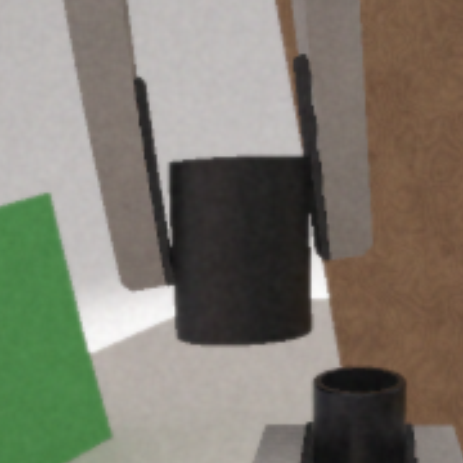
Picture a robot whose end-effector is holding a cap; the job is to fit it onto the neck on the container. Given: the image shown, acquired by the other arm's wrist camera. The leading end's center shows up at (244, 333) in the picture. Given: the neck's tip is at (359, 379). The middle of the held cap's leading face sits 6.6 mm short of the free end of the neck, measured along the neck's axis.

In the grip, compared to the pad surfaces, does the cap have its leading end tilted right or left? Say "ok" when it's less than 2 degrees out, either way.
Left

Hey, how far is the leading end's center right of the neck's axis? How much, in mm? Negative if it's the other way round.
-17

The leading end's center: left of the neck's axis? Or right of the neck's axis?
Left

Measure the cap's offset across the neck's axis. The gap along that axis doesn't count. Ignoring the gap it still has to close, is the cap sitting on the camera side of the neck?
No

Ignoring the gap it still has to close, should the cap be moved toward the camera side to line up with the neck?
Yes

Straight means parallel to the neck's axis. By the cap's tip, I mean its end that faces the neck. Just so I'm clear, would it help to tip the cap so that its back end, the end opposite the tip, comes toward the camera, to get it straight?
Yes

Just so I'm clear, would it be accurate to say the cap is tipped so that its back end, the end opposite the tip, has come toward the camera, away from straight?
No
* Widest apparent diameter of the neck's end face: 94 px
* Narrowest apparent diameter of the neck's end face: 29 px
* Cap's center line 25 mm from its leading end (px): (238, 167)
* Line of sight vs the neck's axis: 72 degrees
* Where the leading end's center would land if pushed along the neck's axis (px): (245, 375)
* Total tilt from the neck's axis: 5 degrees
